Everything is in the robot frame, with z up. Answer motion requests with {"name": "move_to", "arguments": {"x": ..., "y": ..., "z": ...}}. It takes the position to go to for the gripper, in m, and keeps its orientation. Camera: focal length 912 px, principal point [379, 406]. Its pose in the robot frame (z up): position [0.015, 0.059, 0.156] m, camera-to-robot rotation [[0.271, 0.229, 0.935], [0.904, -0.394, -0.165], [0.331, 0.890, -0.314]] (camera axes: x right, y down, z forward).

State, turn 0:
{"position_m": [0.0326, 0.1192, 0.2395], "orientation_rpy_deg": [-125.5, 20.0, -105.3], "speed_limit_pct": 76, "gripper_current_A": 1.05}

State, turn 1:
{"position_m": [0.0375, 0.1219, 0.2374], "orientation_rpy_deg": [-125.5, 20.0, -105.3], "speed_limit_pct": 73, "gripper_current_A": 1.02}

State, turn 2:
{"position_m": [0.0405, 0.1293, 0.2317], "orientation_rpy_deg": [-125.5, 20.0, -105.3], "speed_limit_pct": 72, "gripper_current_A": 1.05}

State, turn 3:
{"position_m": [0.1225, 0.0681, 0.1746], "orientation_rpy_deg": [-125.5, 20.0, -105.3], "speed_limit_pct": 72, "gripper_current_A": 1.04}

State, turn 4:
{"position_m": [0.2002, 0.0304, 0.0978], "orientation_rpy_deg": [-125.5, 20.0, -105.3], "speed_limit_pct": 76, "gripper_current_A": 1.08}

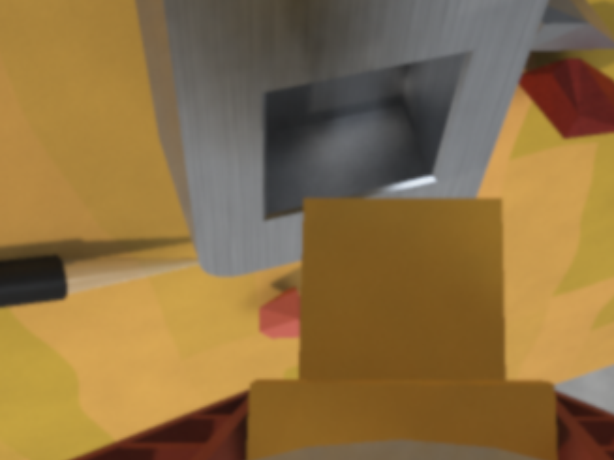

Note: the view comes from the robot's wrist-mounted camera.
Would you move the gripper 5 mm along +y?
{"name": "move_to", "arguments": {"x": 0.2002, "y": 0.0354, "z": 0.0978}}
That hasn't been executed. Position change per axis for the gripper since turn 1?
[0.1627, -0.0915, -0.1396]
